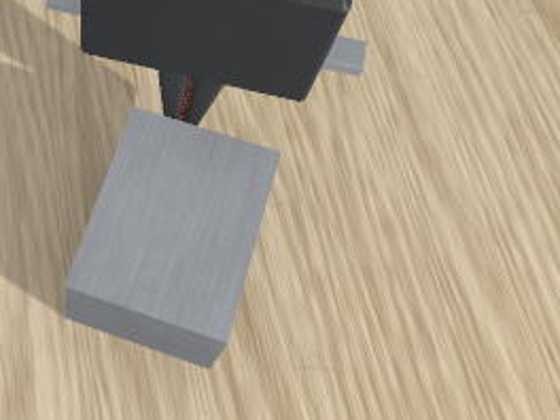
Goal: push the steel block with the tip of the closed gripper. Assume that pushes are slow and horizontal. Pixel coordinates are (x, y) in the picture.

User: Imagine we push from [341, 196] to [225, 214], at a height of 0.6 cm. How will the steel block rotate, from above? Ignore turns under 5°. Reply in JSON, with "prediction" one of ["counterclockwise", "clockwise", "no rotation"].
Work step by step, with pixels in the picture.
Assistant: In the picture, it goes mostly left.
The center of mass is at [171, 236]. Projected to the push's height, it's at [167, 250].
The push's line passes above the center of mass.
Pushing left, above the center of mass, turns it counterclockwise.
Answer: {"prediction": "counterclockwise"}
